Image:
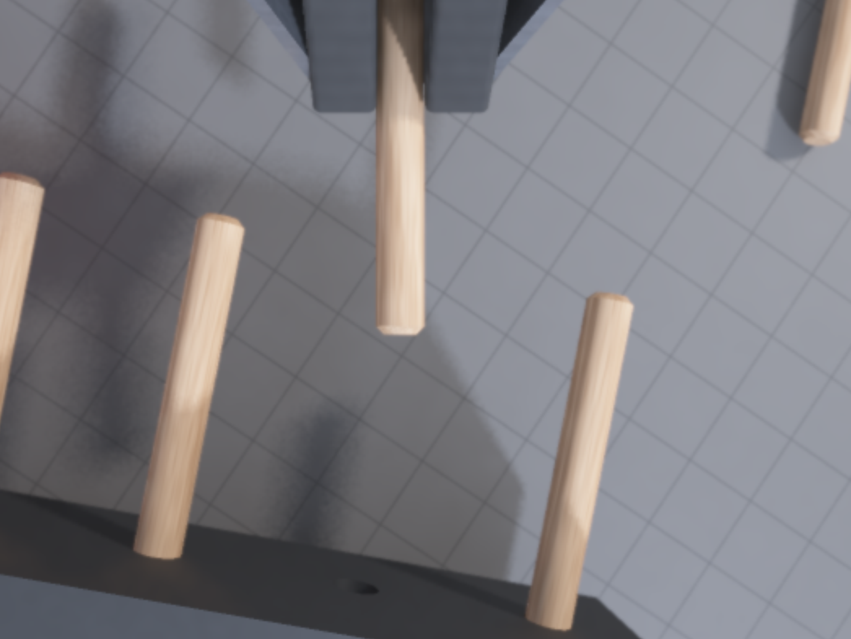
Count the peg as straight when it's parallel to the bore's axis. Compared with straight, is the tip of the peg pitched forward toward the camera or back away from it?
The tip is pitched back away from the camera.
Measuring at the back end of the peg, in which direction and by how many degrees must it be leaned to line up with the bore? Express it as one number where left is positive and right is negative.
-11°
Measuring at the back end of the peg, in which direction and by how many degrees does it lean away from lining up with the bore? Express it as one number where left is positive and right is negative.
+11°
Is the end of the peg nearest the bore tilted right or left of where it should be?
right
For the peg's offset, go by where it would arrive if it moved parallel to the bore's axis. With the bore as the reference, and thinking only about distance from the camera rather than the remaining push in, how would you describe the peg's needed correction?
Further from the camera
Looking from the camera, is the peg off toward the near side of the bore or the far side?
Near side
